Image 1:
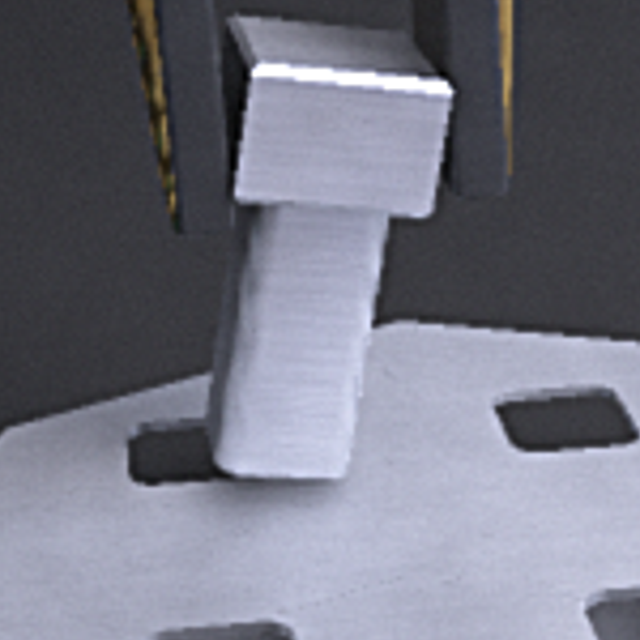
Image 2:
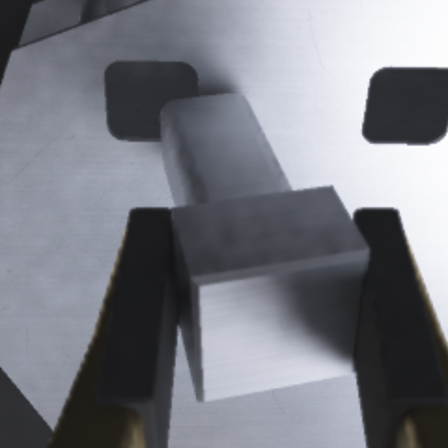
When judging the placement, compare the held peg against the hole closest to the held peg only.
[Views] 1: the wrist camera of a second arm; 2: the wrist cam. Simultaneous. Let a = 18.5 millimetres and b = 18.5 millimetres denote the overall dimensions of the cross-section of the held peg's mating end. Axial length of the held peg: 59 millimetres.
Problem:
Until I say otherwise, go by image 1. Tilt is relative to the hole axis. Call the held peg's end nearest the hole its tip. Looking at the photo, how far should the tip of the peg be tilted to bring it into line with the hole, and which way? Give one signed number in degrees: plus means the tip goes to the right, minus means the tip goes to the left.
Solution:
10.6°
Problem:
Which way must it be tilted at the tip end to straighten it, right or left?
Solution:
right
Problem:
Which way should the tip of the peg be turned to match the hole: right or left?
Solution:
Right
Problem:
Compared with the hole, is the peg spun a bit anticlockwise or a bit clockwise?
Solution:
anticlockwise
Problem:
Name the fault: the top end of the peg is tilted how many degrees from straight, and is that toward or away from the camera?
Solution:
1.6 degrees away from the camera
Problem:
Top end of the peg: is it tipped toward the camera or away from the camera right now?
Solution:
away
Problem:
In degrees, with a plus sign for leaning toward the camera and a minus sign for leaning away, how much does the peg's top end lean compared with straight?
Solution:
-1.6°
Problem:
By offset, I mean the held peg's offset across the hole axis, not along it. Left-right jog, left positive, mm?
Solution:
11.2 mm
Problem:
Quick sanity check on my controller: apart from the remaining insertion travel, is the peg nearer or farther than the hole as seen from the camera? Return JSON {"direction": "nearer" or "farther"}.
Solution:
{"direction": "nearer"}
